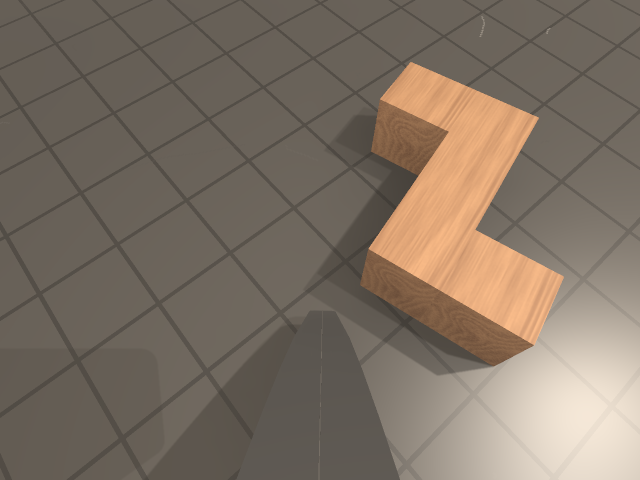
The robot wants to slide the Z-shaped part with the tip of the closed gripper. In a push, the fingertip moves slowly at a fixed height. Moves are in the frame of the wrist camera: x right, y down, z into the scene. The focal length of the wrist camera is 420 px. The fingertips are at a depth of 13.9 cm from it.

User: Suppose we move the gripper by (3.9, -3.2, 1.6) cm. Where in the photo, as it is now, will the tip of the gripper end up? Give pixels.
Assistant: (428, 223)

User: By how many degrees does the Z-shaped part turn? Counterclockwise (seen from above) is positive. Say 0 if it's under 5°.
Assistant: 0
